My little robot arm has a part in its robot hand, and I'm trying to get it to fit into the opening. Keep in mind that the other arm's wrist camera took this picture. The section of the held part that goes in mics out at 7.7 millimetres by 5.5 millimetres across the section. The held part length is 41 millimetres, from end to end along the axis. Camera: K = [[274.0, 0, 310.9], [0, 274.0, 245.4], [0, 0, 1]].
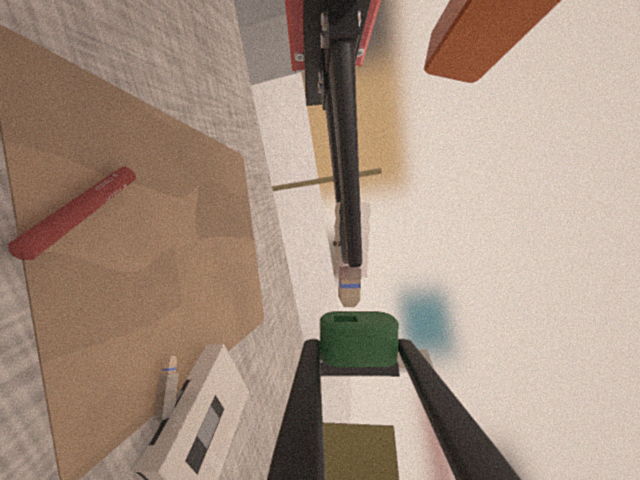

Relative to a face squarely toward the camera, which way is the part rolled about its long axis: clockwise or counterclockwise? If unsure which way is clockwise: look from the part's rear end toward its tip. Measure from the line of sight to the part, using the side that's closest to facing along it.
Counterclockwise
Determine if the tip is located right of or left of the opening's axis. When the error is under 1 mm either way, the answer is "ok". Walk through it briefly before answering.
Tip at (348, 305), opening at (345, 318)
Gap along the axis ≈ 3.9 mm
Pushed straight in, it lands at (348, 315)
Its miss has a component of 3.4 px right
Scale that way ≈ 2.54 px/mm
Offset = 3.4 / 2.54 = 1.3 mm
Final answer: Right
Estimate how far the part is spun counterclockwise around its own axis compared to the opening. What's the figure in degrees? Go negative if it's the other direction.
7
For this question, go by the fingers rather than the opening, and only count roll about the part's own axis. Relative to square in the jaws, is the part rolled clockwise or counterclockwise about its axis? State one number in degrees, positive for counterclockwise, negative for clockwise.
7
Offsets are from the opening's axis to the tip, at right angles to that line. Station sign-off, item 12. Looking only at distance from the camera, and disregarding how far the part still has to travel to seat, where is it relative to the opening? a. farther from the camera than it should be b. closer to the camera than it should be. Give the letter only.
a
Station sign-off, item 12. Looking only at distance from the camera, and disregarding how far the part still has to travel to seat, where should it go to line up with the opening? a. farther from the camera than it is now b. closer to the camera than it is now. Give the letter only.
b
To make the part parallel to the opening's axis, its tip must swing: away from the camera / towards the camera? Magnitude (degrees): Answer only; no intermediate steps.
Towards, 4°
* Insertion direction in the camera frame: [0.00, 0.99, 0.11]
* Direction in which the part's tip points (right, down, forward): [-0.01, 0.98, 0.17]
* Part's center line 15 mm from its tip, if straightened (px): (349, 269)
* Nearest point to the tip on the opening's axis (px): (345, 308)
